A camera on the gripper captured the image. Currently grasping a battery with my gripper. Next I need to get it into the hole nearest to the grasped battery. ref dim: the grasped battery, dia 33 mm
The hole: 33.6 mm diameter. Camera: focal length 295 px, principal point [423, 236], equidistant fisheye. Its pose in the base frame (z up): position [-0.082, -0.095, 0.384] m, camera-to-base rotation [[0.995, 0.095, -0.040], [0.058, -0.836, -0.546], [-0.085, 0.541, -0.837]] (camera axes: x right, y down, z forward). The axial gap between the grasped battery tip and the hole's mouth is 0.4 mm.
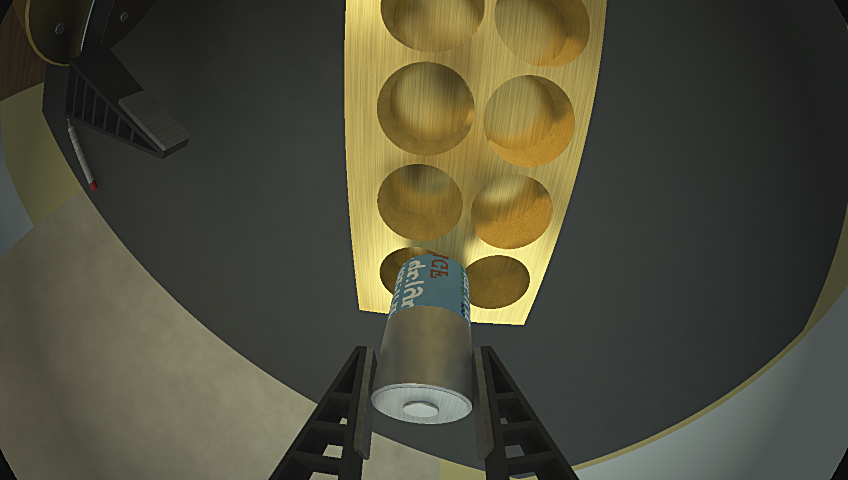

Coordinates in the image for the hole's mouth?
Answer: [415, 277]
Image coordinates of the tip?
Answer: [432, 282]
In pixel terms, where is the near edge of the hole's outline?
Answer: [418, 247]
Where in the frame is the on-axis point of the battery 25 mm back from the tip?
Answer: [429, 324]
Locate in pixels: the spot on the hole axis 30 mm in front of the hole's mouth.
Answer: [407, 327]
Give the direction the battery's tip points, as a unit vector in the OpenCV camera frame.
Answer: [0.08, -0.55, 0.83]
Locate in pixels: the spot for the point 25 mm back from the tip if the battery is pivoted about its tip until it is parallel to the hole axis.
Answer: [428, 323]
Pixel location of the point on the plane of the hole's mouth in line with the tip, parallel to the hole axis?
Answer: [432, 281]
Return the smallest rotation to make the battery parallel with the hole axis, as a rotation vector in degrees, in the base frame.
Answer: [-1, 0, 0]
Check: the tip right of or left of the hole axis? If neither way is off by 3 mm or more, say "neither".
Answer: right
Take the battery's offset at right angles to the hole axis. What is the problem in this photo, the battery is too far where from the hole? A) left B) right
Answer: B
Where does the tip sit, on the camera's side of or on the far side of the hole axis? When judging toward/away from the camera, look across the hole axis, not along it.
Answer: far side
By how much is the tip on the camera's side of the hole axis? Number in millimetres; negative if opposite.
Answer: -1
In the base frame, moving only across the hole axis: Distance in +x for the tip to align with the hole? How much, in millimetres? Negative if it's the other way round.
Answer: -8
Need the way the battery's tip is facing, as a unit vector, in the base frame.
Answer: [0.00, 0.01, -1.00]
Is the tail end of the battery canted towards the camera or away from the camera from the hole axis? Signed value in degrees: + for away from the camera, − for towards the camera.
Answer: 0.8
